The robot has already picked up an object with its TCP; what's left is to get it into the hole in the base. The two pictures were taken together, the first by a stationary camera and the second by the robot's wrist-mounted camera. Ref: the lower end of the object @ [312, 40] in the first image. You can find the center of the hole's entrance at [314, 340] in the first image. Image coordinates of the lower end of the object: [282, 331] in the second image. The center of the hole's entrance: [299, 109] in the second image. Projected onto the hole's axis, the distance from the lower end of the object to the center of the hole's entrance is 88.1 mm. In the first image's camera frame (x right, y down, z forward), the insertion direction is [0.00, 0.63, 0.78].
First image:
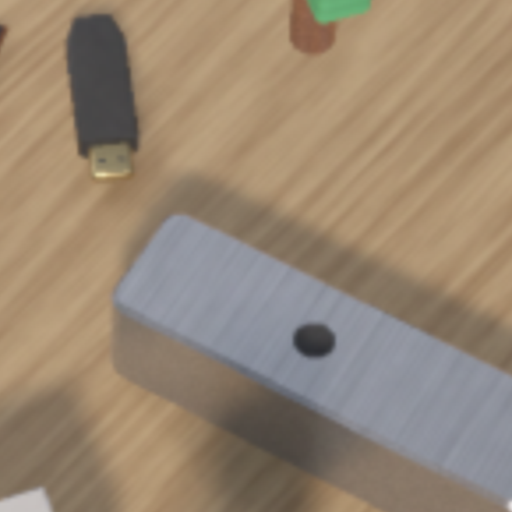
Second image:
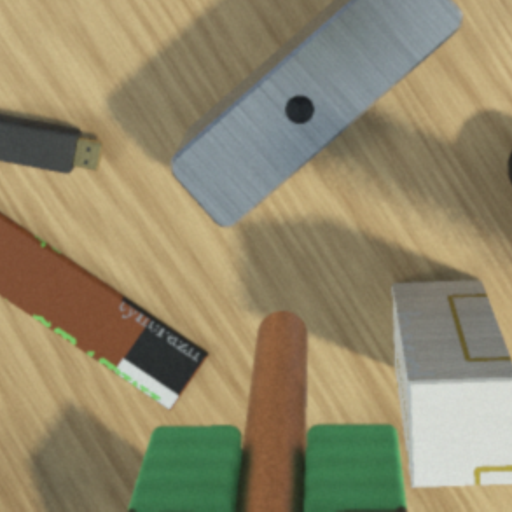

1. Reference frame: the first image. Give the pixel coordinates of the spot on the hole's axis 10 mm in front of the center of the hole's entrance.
[316, 308]
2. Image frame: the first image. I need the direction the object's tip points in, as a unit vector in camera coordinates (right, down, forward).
[0.00, 0.62, 0.78]
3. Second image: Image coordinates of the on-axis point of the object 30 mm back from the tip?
[270, 507]
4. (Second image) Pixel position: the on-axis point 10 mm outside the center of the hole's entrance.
[298, 122]
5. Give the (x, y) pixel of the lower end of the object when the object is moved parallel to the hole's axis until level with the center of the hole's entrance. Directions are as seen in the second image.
[301, 125]
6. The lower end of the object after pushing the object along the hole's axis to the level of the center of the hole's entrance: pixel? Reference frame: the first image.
[293, 349]
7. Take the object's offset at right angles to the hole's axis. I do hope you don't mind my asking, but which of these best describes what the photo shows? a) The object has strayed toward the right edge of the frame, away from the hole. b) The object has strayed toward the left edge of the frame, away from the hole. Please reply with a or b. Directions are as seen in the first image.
b
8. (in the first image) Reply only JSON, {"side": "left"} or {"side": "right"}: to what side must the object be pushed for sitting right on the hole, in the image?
{"side": "right"}
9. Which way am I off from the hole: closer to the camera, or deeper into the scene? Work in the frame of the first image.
Closer to the camera.
